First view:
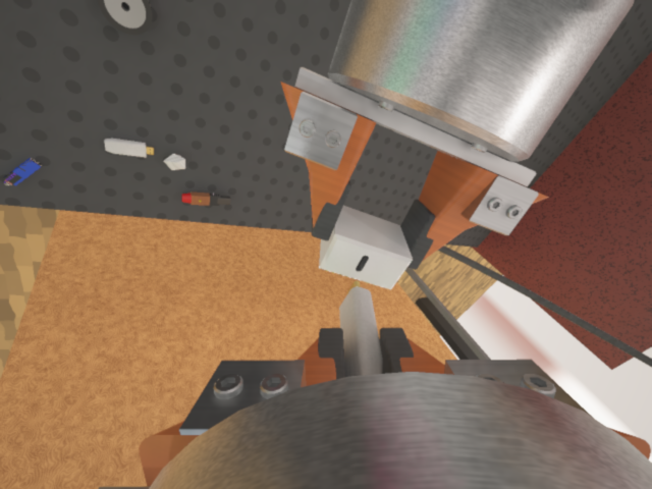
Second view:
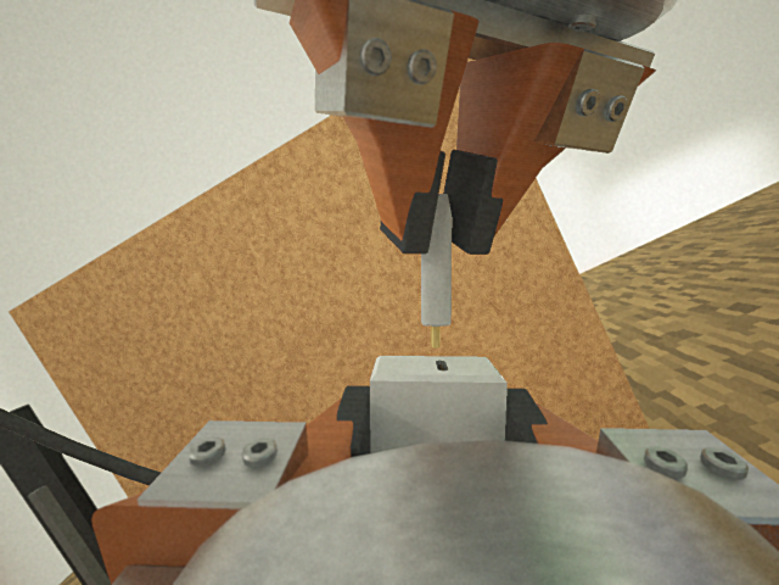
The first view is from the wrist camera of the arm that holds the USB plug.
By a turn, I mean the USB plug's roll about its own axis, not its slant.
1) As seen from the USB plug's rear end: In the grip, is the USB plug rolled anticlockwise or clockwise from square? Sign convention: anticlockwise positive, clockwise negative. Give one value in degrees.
-24.6
